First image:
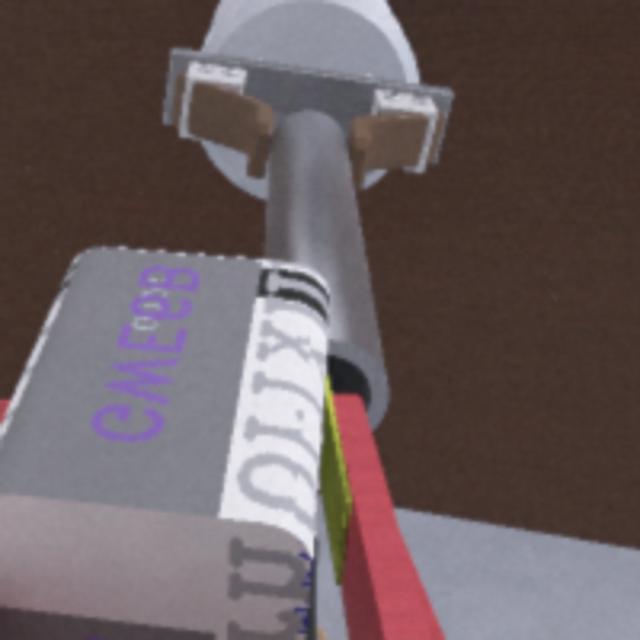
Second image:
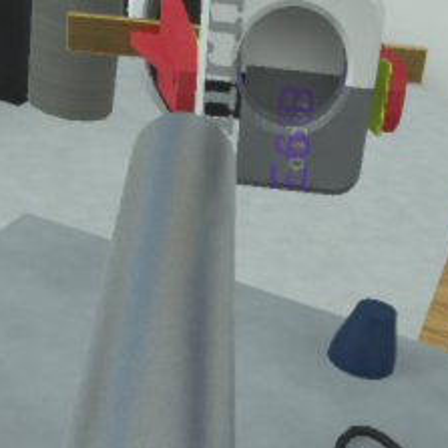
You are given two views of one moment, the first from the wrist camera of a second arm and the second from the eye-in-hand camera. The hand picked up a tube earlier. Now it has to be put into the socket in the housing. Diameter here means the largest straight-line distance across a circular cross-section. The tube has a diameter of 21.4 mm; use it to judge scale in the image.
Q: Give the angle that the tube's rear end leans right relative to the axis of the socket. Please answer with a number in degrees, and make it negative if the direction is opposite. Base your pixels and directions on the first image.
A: -3
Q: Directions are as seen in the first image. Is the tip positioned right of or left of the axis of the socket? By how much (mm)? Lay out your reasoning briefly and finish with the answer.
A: Tip at (323, 396), socket at (193, 341)
Gap along the axis ≈ 12.4 mm
Pushed straight in, it lands at (319, 447)
Its miss has a component of 140.3 px right
Scale that way ≈ 6.62 px/mm
Offset = 140.3 / 6.62 = 21.2 mm
So: 21.2 mm right
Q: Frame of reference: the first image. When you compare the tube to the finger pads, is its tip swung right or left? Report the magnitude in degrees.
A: 0°
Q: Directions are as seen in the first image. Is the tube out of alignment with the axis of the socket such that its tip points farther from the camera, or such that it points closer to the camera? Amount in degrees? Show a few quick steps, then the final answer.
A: Tip at (323, 396)
50 mm back along its center line: (315, 270)
If it were straight, that would be at (334, 237)
The difference has a component of 33.4 px farther from the camera
At about 4.12 px/mm, that's 33.4 / 4.12 = 8.1 mm
Its rear end leans asin(8.1 / 50) = 9° that way, so its tip points closer to the camera
So: 9° closer
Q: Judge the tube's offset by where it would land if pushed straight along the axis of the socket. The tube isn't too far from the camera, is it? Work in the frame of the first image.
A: Yes, it is.
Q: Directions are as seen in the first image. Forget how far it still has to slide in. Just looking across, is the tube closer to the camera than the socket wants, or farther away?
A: farther away
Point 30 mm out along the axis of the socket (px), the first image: (218, 235)
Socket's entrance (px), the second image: (291, 70)
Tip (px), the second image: (183, 165)
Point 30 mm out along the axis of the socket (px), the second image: (291, 92)
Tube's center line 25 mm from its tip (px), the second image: (177, 218)
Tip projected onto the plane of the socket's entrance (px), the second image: (189, 152)
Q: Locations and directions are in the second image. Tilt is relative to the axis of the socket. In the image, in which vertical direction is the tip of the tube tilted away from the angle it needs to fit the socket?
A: Up
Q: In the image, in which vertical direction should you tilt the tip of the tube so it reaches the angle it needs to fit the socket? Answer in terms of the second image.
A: Down
